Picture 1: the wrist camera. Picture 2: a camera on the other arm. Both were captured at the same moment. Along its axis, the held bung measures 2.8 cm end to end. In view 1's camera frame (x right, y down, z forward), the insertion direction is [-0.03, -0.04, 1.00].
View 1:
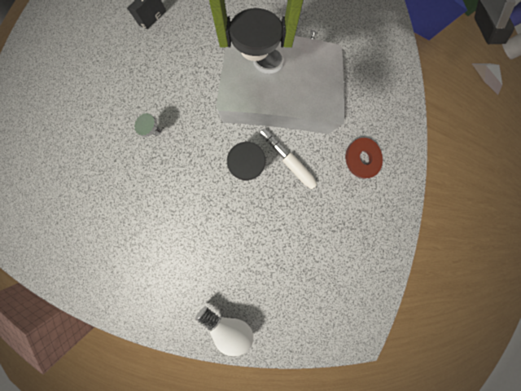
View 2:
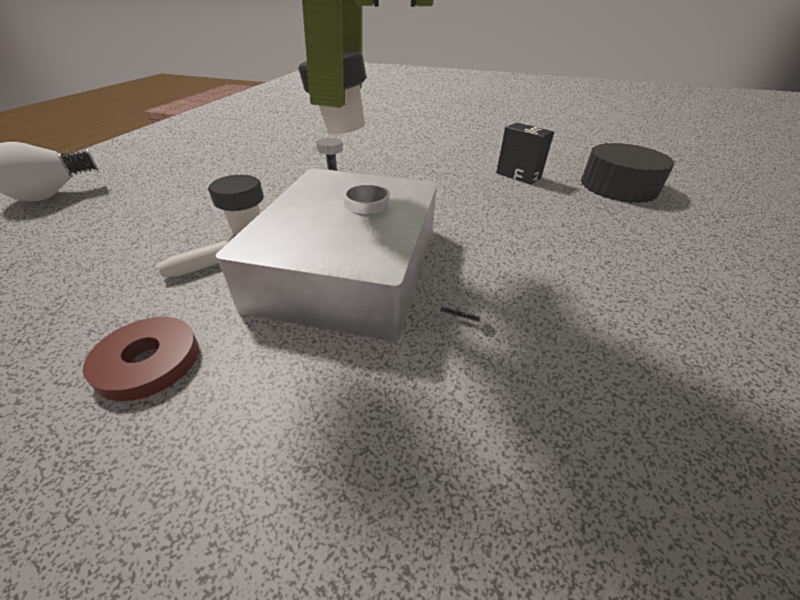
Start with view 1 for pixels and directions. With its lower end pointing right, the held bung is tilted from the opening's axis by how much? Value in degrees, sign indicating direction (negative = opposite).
-2
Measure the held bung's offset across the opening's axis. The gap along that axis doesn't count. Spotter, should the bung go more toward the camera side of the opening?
No
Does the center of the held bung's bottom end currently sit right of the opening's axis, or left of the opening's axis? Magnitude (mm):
left, 10.2 mm
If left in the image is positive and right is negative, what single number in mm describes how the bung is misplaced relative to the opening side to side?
+10.2 mm
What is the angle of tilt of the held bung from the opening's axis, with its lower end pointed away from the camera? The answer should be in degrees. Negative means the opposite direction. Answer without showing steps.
10
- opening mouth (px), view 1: (268, 57)
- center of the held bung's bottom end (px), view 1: (254, 48)
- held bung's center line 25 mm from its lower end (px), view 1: (256, 29)
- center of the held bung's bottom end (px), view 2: (346, 127)
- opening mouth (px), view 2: (366, 193)
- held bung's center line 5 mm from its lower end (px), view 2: (343, 116)
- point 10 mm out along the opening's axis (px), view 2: (365, 173)
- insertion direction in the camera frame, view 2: [-0.02, 0.75, 0.66]
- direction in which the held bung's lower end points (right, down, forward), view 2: [0.16, 0.75, 0.65]
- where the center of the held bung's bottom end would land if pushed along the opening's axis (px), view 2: (350, 182)
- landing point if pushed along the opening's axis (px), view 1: (254, 69)
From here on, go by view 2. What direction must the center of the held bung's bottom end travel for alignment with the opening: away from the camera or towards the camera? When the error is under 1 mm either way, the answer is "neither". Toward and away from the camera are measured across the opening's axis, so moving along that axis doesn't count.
towards
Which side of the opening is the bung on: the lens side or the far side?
the far side
